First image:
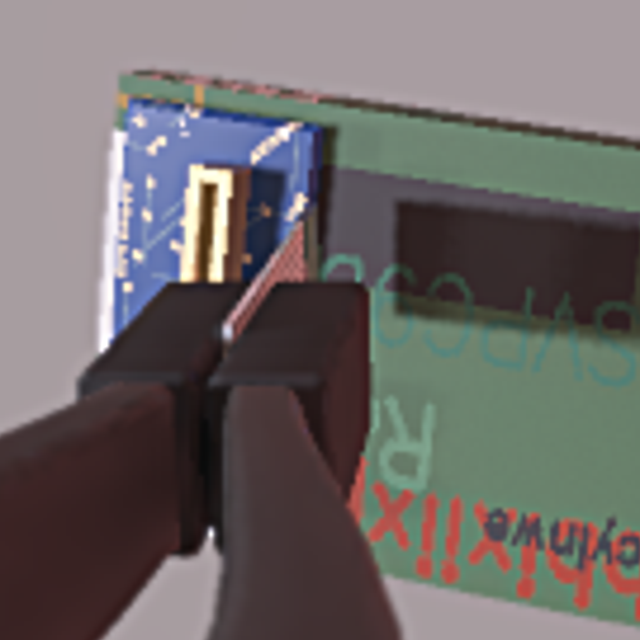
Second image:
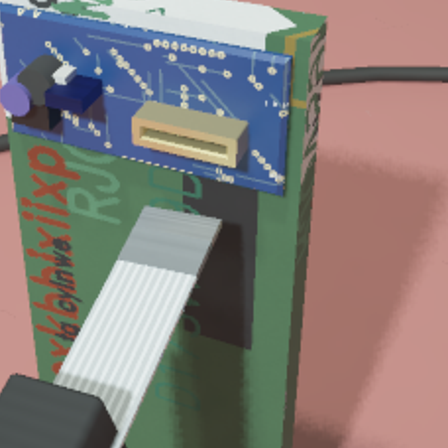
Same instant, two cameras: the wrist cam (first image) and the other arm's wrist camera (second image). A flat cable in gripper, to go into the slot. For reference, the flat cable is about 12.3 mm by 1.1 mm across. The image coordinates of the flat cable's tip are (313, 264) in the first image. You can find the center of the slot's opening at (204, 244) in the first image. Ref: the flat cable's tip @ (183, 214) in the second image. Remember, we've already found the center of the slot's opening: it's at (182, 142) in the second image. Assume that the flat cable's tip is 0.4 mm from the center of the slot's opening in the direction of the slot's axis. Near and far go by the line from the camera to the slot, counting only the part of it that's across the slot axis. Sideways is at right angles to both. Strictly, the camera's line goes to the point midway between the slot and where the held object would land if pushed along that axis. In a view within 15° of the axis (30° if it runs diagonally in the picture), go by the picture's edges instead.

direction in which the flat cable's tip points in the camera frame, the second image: [0.38, -0.69, 0.62]
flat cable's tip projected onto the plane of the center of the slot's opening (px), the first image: (315, 263)
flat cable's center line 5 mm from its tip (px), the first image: (307, 274)
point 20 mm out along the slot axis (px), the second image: (119, 224)
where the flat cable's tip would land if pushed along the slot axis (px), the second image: (184, 213)
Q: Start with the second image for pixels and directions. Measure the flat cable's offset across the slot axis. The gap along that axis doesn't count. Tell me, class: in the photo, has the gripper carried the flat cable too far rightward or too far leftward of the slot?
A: It has carried it too far rightward.
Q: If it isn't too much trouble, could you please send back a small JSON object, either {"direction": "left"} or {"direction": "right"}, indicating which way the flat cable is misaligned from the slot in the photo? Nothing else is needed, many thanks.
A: {"direction": "right"}
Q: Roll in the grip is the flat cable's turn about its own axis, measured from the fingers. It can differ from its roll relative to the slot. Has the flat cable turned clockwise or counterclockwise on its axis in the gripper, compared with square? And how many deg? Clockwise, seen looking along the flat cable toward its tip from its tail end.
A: 0°
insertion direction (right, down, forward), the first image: [0.26, -0.08, 0.96]
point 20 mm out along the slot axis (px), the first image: (113, 277)
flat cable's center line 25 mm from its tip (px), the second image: (111, 361)
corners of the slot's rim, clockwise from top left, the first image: (202, 182), (216, 185), (206, 305), (192, 302)
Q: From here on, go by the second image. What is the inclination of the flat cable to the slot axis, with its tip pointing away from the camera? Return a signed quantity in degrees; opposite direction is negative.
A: -13
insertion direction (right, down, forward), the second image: [0.41, -0.48, 0.78]
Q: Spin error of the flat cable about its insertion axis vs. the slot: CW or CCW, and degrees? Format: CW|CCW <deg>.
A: CCW 6
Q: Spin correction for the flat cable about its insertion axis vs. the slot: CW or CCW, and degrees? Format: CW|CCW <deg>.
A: CW 6
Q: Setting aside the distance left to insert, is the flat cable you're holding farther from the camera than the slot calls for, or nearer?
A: Farther
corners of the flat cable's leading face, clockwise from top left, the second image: (145, 205), (221, 219), (222, 224), (146, 210)
